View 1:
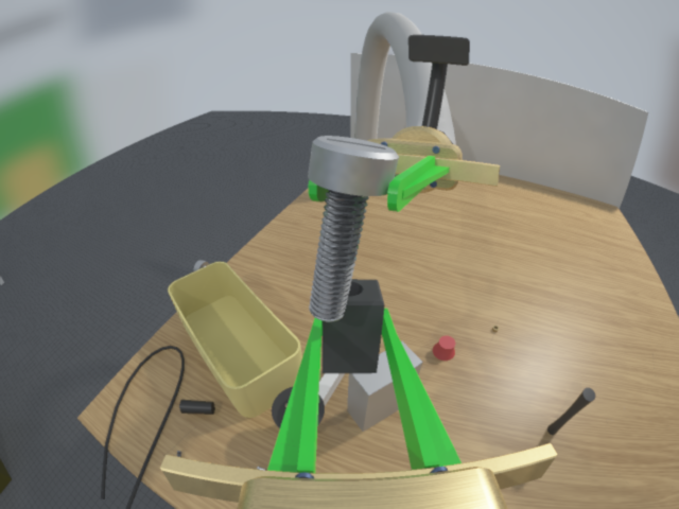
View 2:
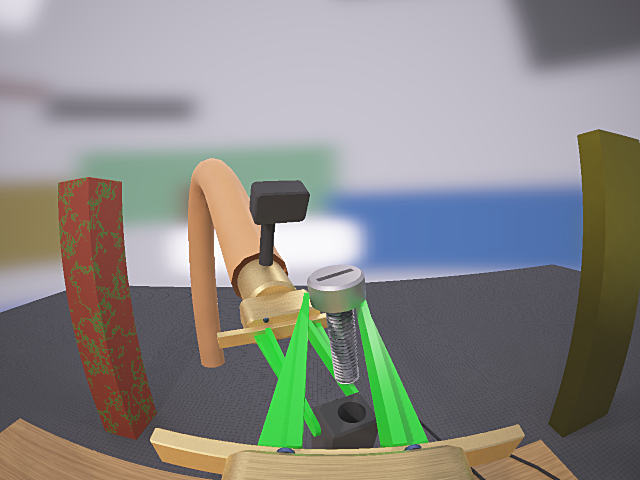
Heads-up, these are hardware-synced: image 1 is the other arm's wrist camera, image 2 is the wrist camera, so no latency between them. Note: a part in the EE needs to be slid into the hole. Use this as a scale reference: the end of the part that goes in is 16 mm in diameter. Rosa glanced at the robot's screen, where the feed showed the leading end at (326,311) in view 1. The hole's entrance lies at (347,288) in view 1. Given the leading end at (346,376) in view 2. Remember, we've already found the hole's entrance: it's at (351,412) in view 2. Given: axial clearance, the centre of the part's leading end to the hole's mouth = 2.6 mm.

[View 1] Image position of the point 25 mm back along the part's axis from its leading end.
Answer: (335,262)
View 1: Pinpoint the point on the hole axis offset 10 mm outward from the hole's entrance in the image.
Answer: (347,270)
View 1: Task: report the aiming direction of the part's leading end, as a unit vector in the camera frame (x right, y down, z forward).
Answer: [-0.15, 0.88, 0.44]
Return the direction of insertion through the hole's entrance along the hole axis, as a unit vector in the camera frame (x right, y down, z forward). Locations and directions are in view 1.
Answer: [-0.01, 0.93, 0.36]
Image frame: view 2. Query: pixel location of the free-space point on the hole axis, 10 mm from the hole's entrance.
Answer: (353,401)
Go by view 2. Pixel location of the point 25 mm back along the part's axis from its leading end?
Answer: (343,346)
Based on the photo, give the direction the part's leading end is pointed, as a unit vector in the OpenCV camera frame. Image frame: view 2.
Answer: [0.14, 0.95, 0.26]
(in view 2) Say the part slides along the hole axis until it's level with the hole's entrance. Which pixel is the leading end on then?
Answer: (346,379)
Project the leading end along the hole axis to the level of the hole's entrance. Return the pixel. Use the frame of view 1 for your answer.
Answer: (326,315)
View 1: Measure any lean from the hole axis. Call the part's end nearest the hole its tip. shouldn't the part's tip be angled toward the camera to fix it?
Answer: yes
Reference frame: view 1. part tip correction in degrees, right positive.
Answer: 8
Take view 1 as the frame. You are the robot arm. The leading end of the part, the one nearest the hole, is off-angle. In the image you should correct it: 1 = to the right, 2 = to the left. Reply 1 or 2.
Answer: 1
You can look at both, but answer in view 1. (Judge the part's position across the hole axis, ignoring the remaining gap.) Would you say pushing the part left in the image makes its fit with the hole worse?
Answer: Yes
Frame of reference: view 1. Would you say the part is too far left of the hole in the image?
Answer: Yes
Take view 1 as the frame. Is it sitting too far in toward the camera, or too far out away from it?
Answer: Too far in toward the camera
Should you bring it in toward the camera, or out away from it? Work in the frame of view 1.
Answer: Out away from it
